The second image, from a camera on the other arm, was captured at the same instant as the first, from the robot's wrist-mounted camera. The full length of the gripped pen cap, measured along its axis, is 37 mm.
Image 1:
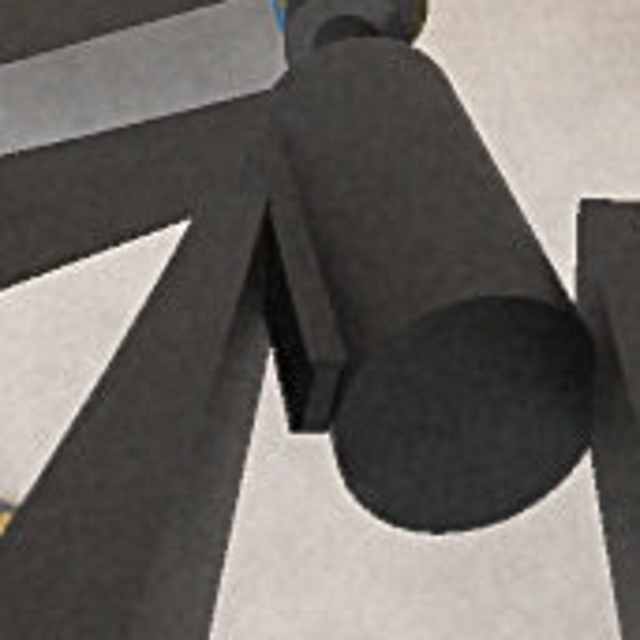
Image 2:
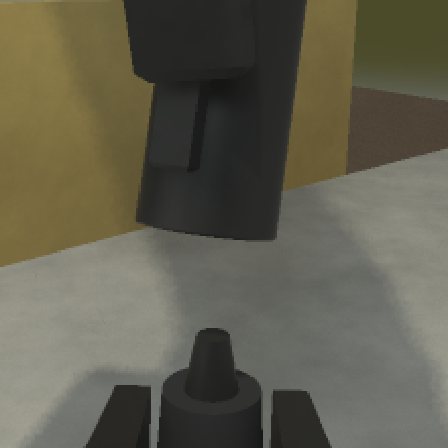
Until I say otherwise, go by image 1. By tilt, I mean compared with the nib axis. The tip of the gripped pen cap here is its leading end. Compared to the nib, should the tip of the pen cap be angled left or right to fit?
Right.
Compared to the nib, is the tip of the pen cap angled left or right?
Left.
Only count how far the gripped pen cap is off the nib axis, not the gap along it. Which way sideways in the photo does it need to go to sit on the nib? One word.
left
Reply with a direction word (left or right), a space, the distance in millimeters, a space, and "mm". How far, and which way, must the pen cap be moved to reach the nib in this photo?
left 2 mm
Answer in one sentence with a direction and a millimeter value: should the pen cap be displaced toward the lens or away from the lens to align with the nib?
It should be displaced 2 mm away from the lens.
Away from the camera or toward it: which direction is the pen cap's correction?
Away from the camera.
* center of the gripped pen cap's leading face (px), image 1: (357, 129)
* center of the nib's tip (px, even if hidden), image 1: (343, 80)
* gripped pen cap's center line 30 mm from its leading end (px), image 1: (446, 348)
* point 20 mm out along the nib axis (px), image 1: (333, 185)
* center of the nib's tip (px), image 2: (213, 334)
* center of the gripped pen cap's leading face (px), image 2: (205, 230)
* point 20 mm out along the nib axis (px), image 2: (217, 187)
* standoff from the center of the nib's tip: 14 mm
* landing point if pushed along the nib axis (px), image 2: (202, 327)
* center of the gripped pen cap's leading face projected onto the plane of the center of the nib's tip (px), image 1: (362, 62)
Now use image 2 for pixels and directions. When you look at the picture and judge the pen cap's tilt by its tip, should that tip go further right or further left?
The tip should go further right.
